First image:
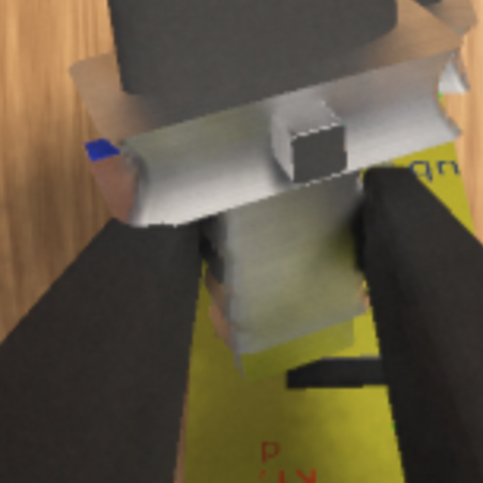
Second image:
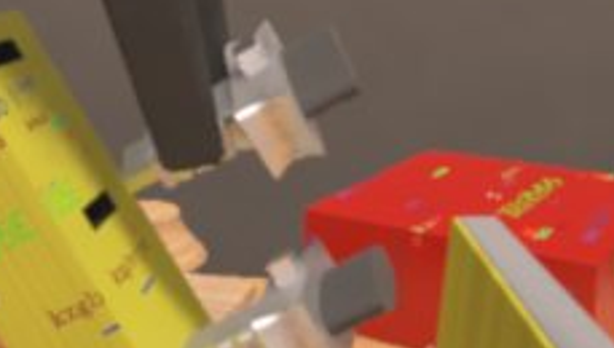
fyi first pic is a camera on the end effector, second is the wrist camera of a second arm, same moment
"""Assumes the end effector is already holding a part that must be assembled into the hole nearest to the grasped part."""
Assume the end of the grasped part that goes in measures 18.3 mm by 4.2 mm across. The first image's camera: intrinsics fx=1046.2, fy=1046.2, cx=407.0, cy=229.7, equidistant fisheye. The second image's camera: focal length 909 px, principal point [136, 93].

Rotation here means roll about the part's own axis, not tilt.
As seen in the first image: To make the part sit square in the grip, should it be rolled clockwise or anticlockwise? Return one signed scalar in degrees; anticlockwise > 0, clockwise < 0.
-22
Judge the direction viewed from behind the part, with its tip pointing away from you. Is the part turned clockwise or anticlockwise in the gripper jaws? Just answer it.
anticlockwise
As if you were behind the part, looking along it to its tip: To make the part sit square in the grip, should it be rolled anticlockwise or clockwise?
clockwise
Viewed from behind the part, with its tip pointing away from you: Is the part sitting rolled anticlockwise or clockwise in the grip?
anticlockwise
